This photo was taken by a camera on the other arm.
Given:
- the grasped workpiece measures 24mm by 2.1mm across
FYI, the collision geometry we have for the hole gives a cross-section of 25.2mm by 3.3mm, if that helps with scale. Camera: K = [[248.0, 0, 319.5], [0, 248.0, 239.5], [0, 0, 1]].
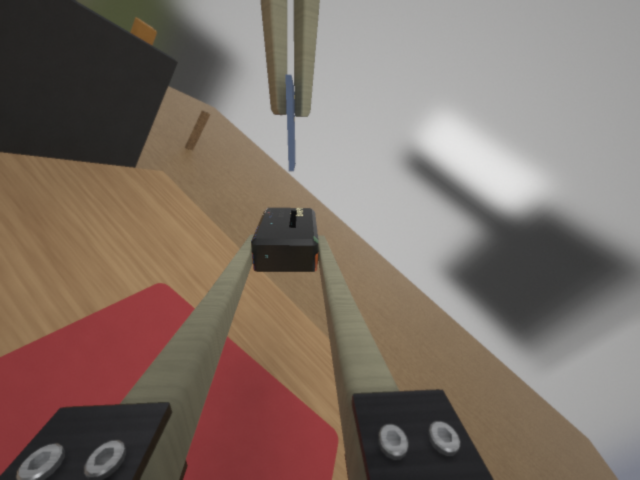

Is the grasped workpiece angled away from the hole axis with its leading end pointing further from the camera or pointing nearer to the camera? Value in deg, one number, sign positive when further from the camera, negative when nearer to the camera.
-2.5

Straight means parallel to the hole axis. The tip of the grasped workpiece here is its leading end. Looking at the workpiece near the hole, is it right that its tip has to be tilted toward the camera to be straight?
No

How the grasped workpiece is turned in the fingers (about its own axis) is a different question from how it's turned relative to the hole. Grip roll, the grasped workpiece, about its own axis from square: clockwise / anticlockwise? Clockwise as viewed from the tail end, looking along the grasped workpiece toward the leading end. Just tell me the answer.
clockwise

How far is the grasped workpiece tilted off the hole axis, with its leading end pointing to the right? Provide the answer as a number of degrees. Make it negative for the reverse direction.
1.2

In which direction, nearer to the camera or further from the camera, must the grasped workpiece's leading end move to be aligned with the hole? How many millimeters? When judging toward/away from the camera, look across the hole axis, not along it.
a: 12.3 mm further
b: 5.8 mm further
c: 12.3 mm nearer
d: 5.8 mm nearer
a

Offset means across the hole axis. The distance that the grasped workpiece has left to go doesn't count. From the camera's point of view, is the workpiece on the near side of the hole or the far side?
The near side.

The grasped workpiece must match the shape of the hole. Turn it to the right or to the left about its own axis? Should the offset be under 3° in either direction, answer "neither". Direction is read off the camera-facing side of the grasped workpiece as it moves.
neither
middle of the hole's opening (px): (293, 218)
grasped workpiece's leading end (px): (292, 167)
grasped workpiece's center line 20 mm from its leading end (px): (291, 116)
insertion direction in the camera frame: [-0.04, 0.90, 0.44]
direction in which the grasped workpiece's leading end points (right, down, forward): [-0.02, 0.91, 0.40]
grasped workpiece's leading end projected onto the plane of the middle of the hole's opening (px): (292, 227)
